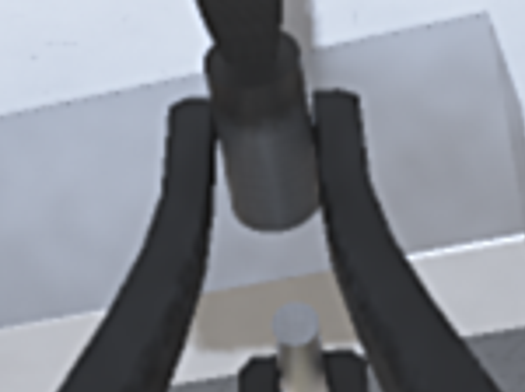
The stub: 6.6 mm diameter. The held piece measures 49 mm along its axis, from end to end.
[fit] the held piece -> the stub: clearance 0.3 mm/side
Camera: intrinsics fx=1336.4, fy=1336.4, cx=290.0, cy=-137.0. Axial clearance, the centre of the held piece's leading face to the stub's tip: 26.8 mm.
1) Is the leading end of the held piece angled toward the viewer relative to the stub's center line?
Yes
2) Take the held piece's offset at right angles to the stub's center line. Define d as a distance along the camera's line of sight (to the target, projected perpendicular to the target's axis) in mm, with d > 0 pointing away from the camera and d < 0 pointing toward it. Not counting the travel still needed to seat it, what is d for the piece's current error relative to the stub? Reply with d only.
1.3
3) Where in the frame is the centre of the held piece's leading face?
(277, 200)
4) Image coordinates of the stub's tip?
(295, 323)
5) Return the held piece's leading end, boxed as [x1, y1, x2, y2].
[231, 168, 323, 234]
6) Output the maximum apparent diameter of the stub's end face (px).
48 px
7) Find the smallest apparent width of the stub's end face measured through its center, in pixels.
43 px
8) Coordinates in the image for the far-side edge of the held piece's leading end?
(272, 169)
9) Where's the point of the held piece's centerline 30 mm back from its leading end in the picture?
(242, 6)
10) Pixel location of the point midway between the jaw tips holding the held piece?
(264, 102)
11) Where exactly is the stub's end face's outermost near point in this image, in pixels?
(298, 345)
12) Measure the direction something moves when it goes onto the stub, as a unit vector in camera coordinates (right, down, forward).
[0.09, 0.75, 0.65]
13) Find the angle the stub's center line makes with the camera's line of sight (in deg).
30.4 degrees
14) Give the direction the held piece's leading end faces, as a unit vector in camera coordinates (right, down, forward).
[0.13, 0.86, 0.49]
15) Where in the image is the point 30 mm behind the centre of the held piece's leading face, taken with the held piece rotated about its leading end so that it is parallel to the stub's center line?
(252, 40)
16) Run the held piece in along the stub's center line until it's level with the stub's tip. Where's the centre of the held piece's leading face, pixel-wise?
(295, 314)
